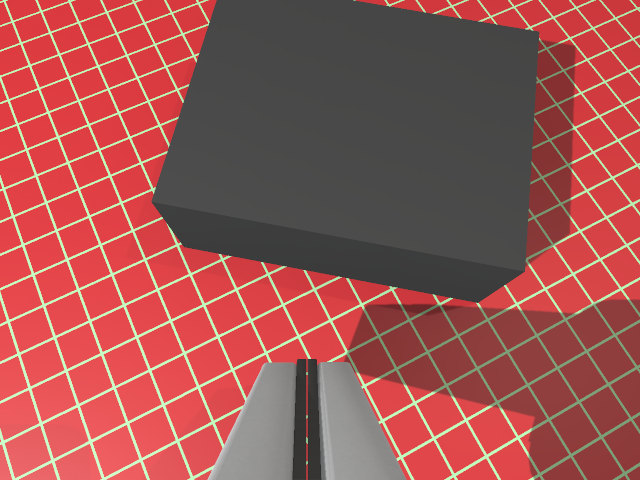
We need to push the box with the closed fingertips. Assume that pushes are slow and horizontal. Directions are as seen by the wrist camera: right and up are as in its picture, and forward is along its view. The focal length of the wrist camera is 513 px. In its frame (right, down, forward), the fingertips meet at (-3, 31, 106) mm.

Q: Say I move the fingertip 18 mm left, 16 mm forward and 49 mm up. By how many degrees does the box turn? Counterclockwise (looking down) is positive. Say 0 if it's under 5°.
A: -24

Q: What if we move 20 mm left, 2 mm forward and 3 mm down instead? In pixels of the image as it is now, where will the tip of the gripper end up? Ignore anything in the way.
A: (211, 397)

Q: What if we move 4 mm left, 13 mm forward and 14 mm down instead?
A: (289, 431)
